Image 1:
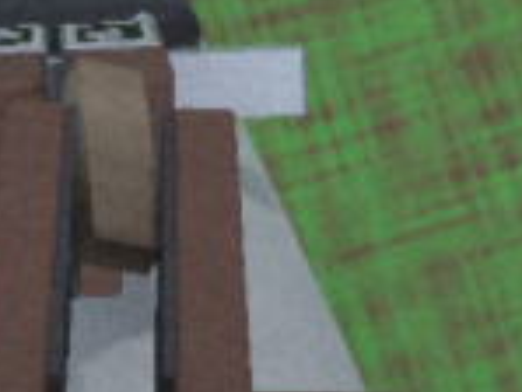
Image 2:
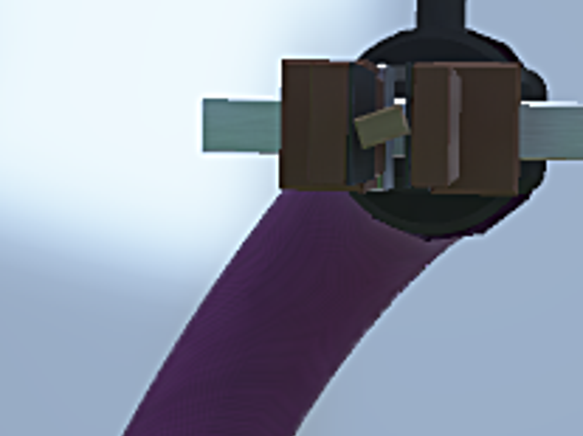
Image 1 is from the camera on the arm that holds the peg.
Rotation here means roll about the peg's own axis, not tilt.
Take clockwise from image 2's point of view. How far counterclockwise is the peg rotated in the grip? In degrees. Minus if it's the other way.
20
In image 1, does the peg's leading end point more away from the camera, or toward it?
away
